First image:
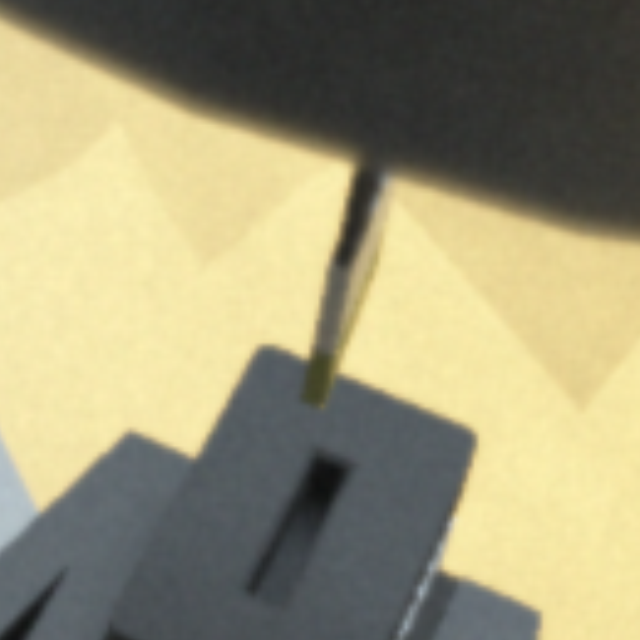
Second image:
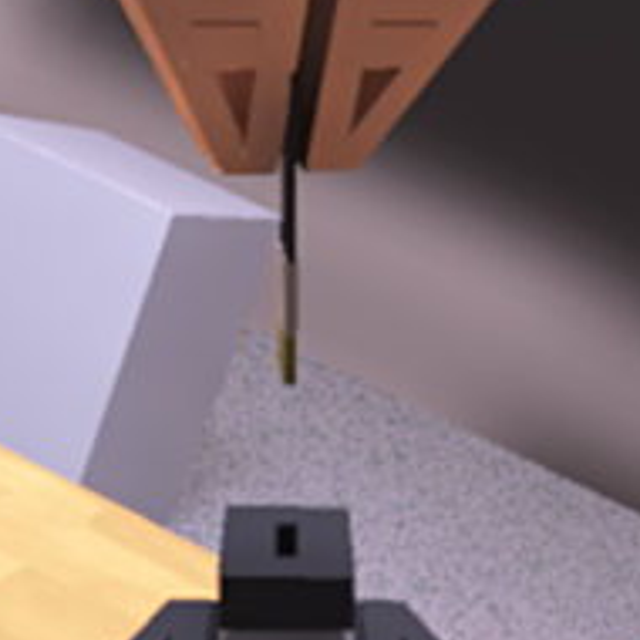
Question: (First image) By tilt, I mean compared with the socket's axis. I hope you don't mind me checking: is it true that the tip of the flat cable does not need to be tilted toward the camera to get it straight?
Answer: No
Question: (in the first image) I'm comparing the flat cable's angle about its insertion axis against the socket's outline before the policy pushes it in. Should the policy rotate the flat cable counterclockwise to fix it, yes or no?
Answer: No.
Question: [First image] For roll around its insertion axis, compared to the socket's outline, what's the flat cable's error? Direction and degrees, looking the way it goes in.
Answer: Counterclockwise 5°
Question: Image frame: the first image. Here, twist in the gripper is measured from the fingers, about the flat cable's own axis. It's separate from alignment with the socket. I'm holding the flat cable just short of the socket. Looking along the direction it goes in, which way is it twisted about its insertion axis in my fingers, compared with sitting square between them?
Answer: Clockwise
